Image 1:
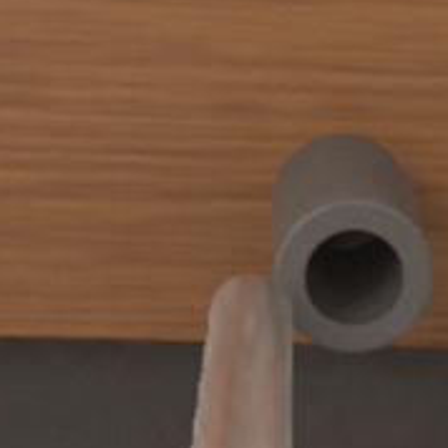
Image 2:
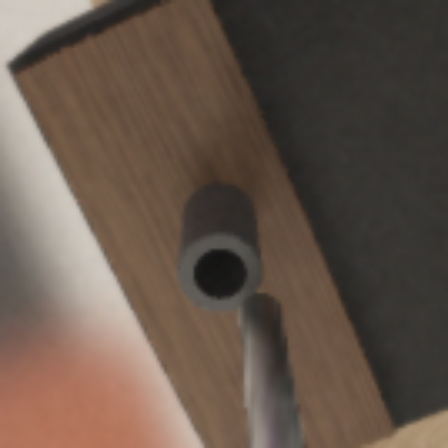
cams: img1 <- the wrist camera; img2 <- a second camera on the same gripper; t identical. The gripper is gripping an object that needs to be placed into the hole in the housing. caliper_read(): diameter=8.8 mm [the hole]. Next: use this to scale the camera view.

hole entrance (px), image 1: [354, 277]
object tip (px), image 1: [251, 312]
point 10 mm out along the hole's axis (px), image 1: [359, 309]
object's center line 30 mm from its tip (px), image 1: [242, 425]
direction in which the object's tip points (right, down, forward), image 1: [0.03, -0.24, 0.97]
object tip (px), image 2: [260, 312]
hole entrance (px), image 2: [220, 274]
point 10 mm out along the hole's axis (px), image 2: [220, 297]
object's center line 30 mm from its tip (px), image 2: [271, 402]
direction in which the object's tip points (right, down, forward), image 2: [-0.01, -0.47, 0.88]
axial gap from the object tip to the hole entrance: 0.2 mm
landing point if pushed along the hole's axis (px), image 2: [260, 312]
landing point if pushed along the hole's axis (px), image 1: [251, 312]
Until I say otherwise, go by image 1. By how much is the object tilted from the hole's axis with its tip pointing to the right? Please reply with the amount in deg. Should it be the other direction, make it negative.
1
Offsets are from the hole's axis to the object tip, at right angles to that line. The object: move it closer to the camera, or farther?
Closer
